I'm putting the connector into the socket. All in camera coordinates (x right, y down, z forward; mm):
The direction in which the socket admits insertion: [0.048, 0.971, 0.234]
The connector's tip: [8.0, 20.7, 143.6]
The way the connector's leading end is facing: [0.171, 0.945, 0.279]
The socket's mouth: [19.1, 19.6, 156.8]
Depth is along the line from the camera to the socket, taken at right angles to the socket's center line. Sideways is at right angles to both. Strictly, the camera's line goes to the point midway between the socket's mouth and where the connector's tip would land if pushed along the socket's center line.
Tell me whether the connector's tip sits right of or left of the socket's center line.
Left
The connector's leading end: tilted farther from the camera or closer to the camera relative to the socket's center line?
Farther
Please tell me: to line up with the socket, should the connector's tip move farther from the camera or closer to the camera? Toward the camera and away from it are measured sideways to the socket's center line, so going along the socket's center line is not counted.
Farther
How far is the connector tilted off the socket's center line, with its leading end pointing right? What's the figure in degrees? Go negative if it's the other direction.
7
